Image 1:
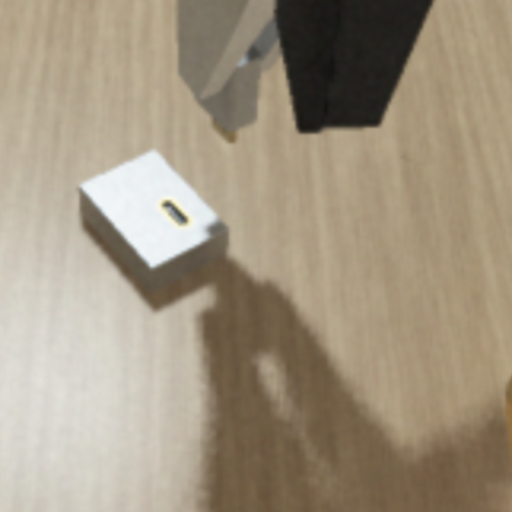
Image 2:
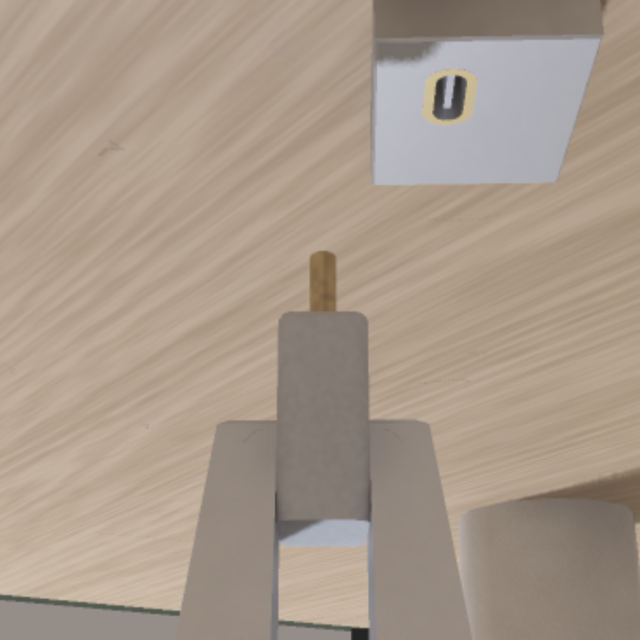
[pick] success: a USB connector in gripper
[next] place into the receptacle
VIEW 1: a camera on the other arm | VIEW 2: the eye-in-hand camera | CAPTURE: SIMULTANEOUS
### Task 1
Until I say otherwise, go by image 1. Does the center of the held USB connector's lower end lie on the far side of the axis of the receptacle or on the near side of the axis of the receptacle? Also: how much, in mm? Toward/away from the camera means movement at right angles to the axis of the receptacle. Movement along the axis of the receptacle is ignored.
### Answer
far side, 9 mm
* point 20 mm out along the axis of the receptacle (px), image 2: (458,278)
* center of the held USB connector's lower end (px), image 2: (323,265)
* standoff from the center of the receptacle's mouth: 18 mm
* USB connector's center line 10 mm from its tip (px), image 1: (225,99)
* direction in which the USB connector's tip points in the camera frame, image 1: [0.00, 0.71, 0.70]
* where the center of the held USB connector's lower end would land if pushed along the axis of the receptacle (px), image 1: (219,189)
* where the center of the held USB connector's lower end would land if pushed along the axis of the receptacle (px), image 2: (322,103)
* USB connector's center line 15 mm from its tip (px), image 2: (323,417)

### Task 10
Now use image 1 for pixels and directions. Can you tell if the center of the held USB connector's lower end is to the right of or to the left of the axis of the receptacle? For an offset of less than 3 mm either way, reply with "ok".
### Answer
right

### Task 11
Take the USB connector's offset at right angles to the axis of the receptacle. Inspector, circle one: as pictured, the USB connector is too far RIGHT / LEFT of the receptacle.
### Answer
Right
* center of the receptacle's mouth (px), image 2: (449,97)
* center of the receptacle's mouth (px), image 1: (175,213)

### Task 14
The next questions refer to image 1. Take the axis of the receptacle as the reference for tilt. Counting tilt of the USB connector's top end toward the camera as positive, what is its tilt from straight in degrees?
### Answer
-2°

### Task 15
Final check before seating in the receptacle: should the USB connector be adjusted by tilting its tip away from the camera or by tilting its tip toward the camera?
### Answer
It should be adjusted by tilting its tip 2° away from the camera.
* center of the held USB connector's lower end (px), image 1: (223,133)
